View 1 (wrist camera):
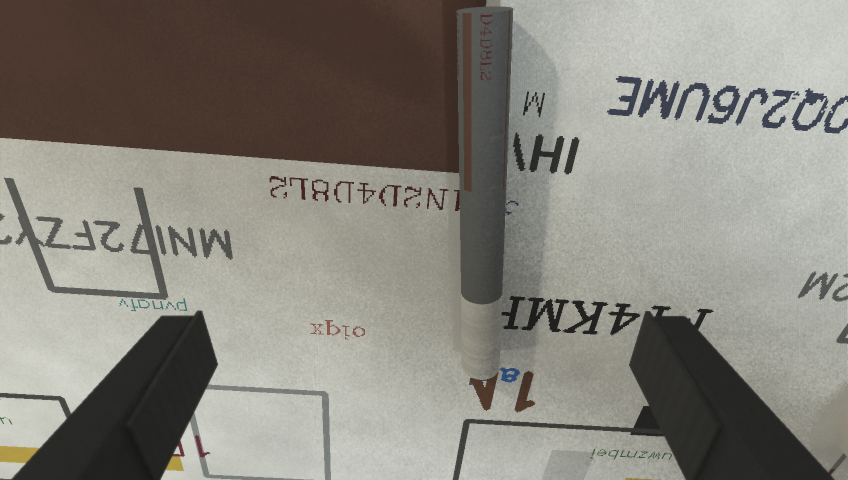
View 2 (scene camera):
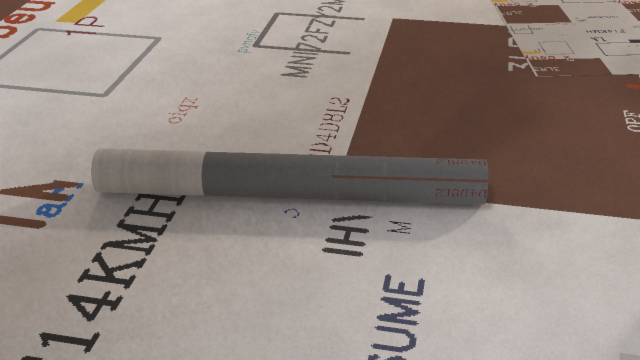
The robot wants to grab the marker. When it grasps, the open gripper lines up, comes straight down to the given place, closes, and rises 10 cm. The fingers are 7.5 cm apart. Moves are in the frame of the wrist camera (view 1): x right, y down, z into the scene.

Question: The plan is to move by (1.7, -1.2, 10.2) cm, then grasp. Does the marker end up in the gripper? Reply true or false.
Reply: true
